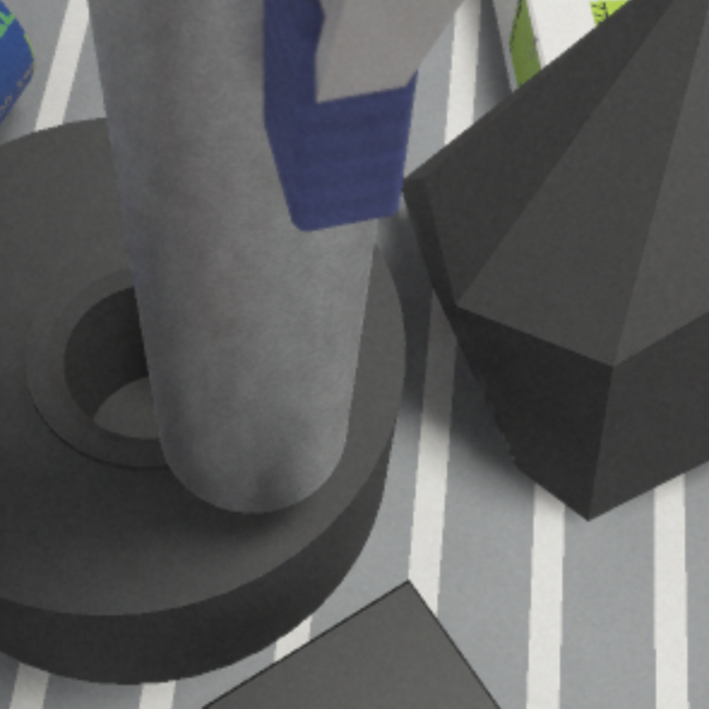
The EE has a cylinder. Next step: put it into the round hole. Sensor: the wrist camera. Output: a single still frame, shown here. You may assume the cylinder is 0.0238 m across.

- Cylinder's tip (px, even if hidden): (252, 429)
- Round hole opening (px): (150, 352)
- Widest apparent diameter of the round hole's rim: 177 px
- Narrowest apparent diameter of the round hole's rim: 153 px
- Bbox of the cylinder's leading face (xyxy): [175, 360, 330, 503]
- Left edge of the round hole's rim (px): (61, 360)
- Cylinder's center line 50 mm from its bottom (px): (250, 224)
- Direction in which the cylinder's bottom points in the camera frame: [-0.01, 0.45, 0.89]
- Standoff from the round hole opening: 7.6 mm
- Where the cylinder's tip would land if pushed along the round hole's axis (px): (253, 454)
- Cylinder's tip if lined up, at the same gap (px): (145, 324)
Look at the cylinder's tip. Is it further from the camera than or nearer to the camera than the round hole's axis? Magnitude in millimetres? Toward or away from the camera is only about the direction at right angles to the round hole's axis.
Nearer, 17.0 mm
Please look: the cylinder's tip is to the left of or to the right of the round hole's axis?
Right
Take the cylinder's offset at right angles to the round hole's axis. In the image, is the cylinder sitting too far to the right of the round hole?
Yes
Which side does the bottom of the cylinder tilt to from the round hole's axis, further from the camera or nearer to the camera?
Further
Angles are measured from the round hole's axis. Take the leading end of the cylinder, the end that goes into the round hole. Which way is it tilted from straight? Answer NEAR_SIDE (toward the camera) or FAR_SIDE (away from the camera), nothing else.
FAR_SIDE
